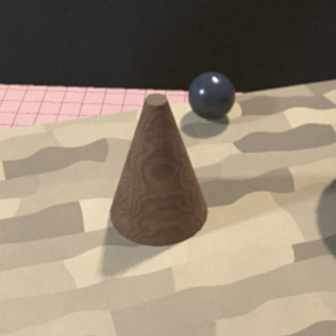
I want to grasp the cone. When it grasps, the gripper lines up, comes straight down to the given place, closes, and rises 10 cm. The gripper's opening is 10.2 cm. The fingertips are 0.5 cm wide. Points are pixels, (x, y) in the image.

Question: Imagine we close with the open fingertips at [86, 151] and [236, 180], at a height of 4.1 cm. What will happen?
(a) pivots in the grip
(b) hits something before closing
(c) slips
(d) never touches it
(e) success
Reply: e
